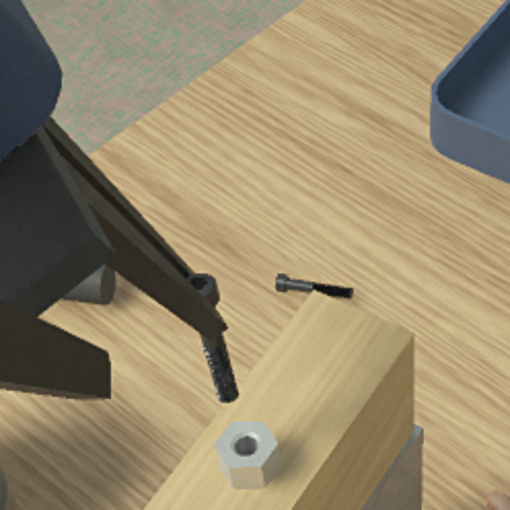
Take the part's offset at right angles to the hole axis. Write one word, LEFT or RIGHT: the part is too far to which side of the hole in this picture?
LEFT

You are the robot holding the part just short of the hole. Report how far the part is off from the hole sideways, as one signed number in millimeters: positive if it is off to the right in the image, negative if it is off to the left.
-1.7 mm

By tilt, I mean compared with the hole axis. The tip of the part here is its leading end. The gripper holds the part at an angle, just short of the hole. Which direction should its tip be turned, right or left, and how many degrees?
Left, 2 degrees

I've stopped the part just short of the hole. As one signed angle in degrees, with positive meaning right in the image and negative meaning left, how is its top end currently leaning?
-2°

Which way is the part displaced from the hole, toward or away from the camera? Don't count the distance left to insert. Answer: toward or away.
away

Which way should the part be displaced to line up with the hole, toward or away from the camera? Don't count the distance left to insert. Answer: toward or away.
toward

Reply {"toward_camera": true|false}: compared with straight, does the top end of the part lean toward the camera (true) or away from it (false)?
{"toward_camera": false}

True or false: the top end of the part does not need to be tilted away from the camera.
True
